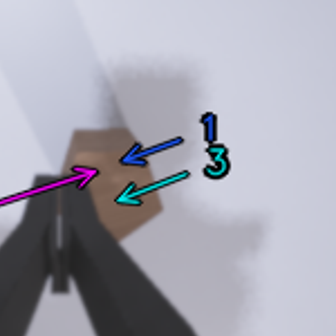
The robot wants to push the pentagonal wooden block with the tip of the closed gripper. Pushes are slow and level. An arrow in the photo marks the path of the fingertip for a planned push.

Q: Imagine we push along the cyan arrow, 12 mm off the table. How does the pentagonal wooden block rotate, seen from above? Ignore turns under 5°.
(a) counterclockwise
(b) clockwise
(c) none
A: b
